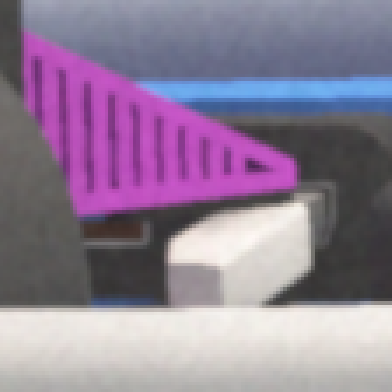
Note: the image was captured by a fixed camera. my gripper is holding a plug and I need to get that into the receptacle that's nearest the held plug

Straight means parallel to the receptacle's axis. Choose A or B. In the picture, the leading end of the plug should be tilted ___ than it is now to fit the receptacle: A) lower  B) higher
A

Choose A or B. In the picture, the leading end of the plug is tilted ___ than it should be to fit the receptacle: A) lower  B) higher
B

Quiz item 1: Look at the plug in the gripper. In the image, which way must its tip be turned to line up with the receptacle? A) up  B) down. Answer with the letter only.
B

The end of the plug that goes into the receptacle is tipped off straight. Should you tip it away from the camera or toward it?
away

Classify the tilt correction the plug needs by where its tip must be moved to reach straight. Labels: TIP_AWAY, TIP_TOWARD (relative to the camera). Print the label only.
TIP_AWAY

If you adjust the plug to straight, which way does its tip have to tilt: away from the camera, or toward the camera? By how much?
Away from the camera, 5 degrees
